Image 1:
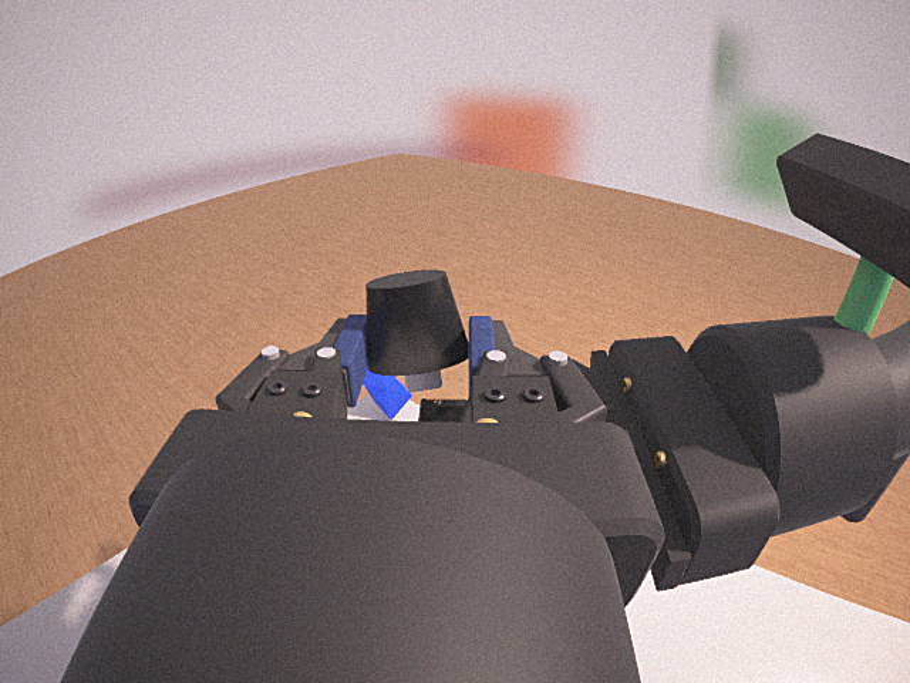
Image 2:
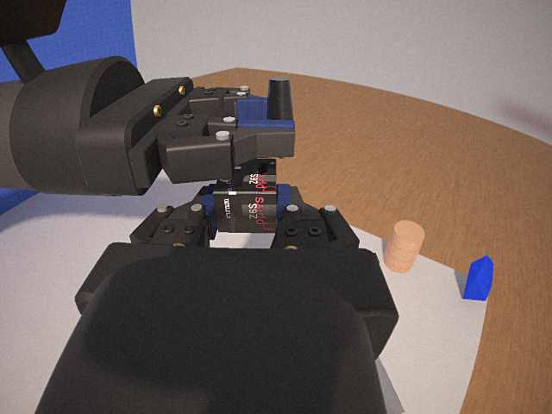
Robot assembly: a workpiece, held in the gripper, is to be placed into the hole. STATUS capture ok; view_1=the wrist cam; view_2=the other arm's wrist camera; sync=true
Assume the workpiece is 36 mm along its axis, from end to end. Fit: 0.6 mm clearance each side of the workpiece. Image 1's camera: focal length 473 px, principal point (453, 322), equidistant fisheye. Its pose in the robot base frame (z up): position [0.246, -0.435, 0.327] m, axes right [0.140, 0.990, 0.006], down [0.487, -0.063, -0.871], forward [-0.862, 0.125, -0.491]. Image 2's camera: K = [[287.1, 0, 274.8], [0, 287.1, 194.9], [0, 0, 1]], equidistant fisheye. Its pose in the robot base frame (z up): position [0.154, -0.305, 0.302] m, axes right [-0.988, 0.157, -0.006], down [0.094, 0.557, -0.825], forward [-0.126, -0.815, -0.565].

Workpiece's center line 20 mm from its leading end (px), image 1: (414, 331)
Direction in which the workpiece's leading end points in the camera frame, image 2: [0.03, 0.88, 0.47]

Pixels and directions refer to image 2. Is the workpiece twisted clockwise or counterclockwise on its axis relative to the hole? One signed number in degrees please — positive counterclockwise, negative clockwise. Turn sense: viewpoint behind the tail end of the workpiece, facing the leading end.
8

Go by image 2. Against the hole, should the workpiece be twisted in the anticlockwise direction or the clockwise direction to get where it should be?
clockwise
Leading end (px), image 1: (424, 387)
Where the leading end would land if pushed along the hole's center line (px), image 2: (281, 158)
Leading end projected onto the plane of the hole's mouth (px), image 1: (424, 393)
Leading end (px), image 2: (281, 155)

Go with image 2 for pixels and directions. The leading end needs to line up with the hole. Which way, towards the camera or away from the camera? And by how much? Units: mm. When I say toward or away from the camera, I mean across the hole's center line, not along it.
9 mm towards

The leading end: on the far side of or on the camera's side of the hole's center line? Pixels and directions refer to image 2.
Far side
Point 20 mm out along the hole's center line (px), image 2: (262, 126)
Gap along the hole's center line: 2 mm
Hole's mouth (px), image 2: (263, 168)

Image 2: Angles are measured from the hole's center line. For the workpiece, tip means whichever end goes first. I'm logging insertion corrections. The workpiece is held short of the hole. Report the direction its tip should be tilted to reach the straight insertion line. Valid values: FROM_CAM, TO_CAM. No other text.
FROM_CAM

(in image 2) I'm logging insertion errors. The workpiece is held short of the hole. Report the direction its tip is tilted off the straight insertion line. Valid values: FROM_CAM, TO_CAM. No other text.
TO_CAM
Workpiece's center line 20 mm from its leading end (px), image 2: (279, 114)

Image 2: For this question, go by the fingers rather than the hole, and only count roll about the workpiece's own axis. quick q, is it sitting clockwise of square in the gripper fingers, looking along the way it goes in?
no

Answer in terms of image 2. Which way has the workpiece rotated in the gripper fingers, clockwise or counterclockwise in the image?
Counterclockwise
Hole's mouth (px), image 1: (455, 410)

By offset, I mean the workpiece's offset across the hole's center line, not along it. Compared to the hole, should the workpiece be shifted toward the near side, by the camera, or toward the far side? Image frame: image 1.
Toward the near side, 9 mm.

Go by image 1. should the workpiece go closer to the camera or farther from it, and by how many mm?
closer to the camera, 9 mm
